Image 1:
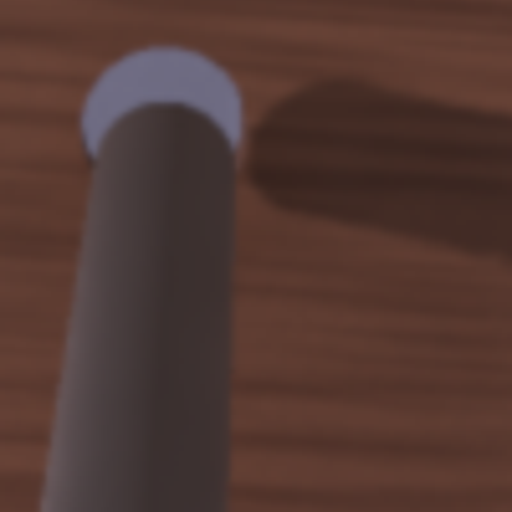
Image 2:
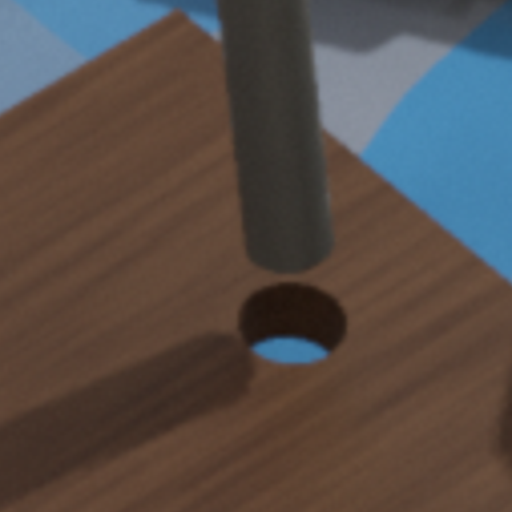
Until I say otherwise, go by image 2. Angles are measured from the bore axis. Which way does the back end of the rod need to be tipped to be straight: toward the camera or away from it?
The back end needs to be tipped toward the camera.
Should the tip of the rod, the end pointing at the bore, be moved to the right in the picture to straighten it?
No
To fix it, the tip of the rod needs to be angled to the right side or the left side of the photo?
It needs to be angled to the left side.
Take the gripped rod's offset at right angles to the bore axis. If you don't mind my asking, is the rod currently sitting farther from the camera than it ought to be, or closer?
farther
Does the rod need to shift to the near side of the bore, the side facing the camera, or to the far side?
near
